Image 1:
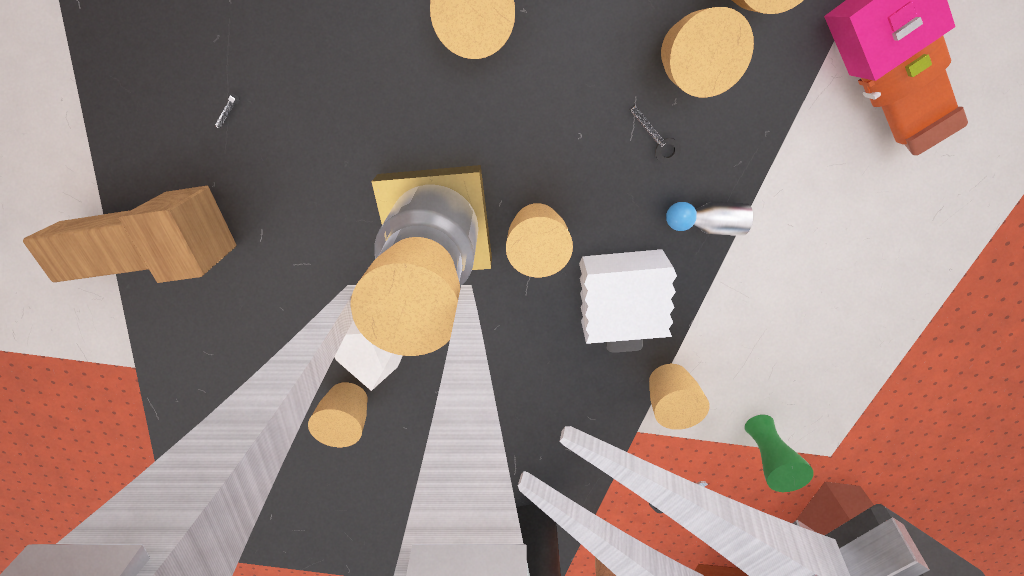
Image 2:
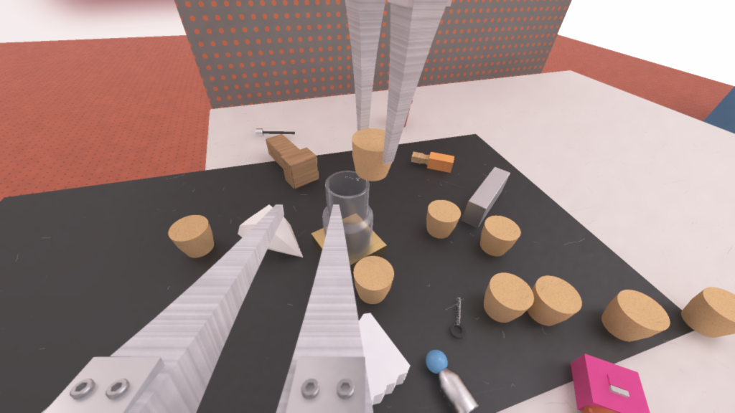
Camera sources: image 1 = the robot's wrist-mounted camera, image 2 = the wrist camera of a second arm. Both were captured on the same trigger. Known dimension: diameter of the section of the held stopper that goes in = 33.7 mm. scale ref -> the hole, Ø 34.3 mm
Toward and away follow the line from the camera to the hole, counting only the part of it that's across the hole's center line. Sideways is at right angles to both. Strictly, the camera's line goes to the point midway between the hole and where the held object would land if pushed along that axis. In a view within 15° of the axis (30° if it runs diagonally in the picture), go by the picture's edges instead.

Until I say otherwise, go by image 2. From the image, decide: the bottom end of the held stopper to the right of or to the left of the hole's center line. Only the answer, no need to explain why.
Right
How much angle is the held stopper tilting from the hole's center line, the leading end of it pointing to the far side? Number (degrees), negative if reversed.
0.3
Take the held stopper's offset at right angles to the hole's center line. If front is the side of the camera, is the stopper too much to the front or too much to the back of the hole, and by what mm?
Too much to the back, 2.7 mm.
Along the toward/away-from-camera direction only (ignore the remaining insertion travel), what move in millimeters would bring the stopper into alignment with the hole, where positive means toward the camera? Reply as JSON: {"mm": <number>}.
{"mm": 2.7}
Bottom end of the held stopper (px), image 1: [419, 269]
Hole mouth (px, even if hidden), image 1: [409, 297]
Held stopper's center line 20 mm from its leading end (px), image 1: [411, 295]
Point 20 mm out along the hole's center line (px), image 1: [400, 323]
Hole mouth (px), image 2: [347, 183]
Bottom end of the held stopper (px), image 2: [371, 171]
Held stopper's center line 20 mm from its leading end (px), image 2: [373, 151]
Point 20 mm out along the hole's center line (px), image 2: [347, 164]
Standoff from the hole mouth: 11.8 mm
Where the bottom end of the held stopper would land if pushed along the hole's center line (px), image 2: [371, 182]
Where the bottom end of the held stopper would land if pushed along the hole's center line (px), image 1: [424, 256]
